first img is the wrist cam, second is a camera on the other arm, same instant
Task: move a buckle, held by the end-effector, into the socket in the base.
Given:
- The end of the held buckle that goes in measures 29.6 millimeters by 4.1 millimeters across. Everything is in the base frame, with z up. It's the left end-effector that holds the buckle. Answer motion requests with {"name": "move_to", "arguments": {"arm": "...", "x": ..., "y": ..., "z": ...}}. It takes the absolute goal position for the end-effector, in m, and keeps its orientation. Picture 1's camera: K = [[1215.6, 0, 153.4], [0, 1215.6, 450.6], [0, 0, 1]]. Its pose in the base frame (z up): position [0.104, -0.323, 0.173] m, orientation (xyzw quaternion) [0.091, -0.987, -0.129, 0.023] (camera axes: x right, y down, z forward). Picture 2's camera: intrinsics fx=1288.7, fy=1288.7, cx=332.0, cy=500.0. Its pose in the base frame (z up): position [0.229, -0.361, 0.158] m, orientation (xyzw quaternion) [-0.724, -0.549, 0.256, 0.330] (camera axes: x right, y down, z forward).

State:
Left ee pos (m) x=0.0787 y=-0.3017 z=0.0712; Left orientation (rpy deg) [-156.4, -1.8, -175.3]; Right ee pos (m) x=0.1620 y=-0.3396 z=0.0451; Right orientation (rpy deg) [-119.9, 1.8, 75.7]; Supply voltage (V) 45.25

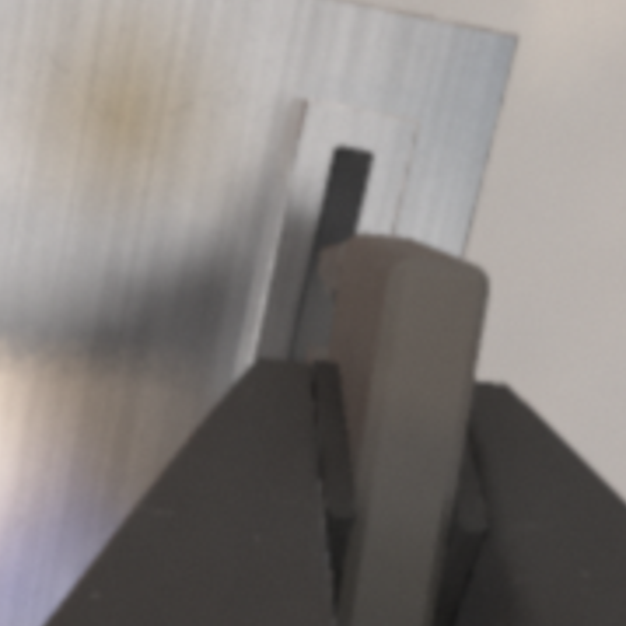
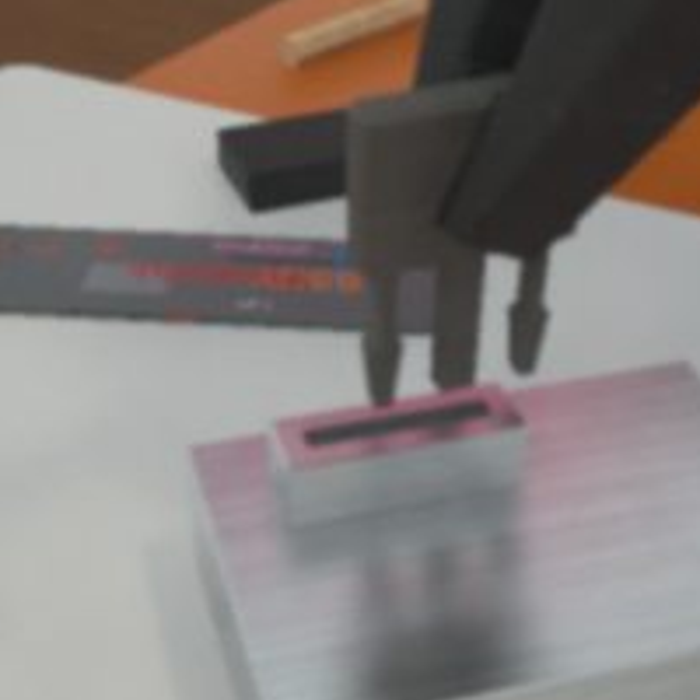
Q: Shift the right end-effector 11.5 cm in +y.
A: {"name": "move_to", "arguments": {"arm": "right", "x": 0.1620, "y": -0.2246, "z": 0.0451}}
